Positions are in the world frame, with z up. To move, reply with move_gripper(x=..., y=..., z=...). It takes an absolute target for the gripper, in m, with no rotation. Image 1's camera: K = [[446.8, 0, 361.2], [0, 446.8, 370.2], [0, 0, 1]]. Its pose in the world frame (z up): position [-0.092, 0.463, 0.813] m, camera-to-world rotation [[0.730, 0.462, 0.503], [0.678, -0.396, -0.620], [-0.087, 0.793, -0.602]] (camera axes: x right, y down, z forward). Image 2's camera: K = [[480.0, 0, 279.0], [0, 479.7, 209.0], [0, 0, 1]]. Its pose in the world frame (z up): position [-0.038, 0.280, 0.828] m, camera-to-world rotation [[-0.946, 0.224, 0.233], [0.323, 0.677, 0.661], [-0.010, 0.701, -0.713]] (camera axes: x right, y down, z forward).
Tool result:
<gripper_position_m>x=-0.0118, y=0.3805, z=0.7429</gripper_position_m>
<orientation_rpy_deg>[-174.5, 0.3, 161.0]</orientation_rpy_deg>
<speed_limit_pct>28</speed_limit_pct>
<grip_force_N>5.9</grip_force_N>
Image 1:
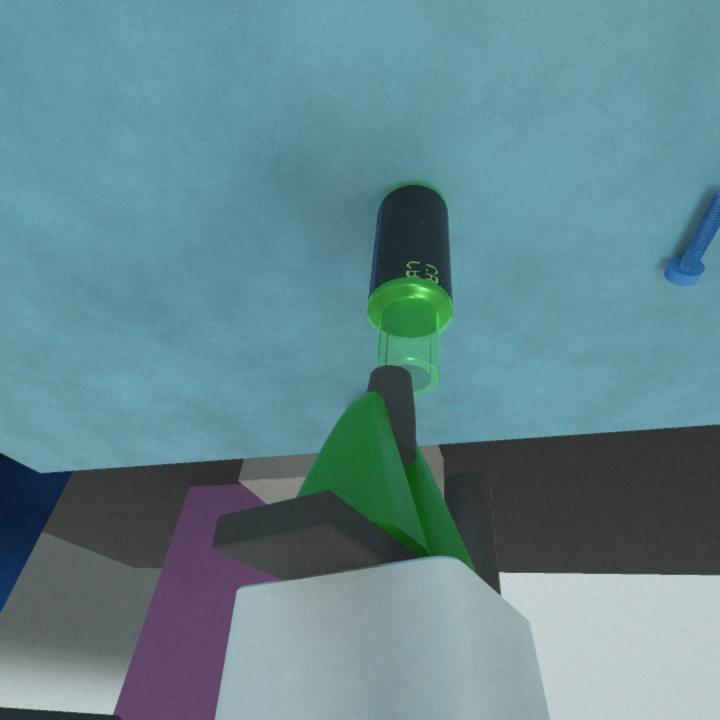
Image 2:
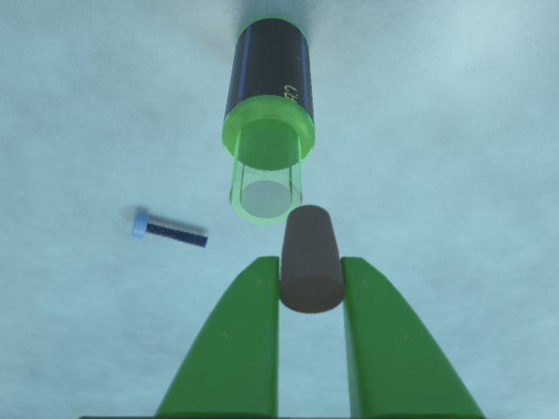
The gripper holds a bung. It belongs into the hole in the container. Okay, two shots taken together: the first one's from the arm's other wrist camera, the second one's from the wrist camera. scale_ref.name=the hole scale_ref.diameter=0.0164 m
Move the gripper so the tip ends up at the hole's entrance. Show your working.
Now at x=-0.0118, y=0.3805, z=0.7429
Move by x=0.0123, y=-0.0045, z=-0.0085
x: -0.0118 + 0.0123 = 0.0005
y: 0.3805 - 0.0045 = 0.3760
z: 0.7429 - 0.0085 = 0.7344
=> move_gripper(x=0.0005, y=0.3760, z=0.7344)
